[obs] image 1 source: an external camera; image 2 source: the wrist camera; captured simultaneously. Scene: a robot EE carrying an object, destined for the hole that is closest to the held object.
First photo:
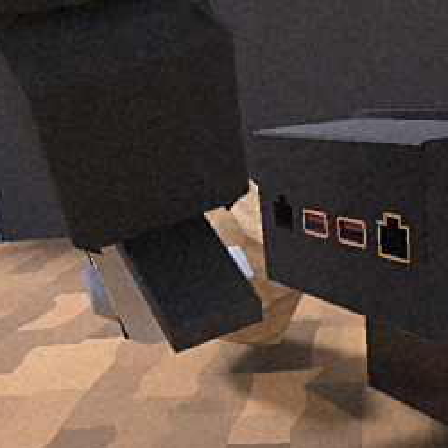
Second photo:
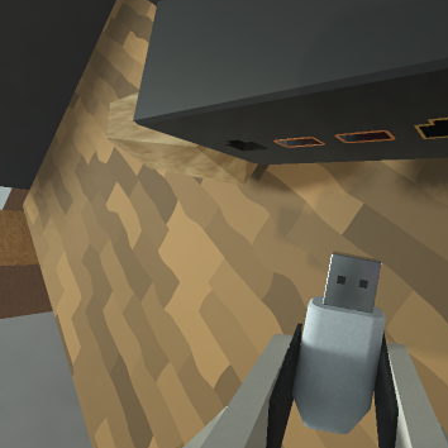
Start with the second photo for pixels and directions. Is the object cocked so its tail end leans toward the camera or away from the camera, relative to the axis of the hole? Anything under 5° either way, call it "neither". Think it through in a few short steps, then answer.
If it were straight, the object would be seen about 95° from end-on
It's seen about 98° from end-on
Its tail end leans 98 - 95 = 3° away from the camera, so its tip points toward the camera
Answer: neither
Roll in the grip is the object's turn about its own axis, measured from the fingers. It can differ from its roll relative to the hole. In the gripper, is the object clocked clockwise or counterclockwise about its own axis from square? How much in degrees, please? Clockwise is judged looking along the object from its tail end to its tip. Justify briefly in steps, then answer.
Across its tip, its midline runs from (332, 251) to (380, 260)
Square in the fingers, that would run from (332, 251) to (380, 260)
So it's rolled about 0°
Answer: 0°
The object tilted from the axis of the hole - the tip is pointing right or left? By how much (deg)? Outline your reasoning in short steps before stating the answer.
Tip at (356, 256)
30 mm back along its center line: (333, 383)
If it were straight, that would be at (344, 389)
The difference has a component of 11.3 px left
At about 4.31 px/mm, that's 11.3 / 4.31 = 2.6 mm
Its tail end leans asin(2.6 / 30) = 5° that way, so its tip points right
Answer: right, 5°
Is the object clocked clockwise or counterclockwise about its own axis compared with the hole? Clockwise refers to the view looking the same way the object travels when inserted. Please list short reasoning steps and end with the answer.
Across its tip, its midline runs from (332, 251) to (380, 260)
Matched to the hole, that would run from (335, 250) to (379, 262)
So it's rolled about 28° clockwise
Answer: clockwise
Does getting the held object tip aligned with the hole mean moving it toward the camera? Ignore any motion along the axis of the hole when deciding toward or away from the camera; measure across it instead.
yes
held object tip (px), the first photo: (247, 266)
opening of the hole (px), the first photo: (351, 231)
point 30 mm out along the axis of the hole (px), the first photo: (242, 251)
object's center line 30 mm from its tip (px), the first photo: (125, 286)
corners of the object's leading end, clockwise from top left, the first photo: (239, 244), (255, 275), (254, 289), (239, 259)
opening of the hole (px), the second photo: (364, 137)
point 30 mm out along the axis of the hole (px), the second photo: (353, 263)
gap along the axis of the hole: 28.6 mm
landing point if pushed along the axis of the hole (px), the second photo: (366, 143)
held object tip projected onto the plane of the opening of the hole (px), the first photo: (349, 248)
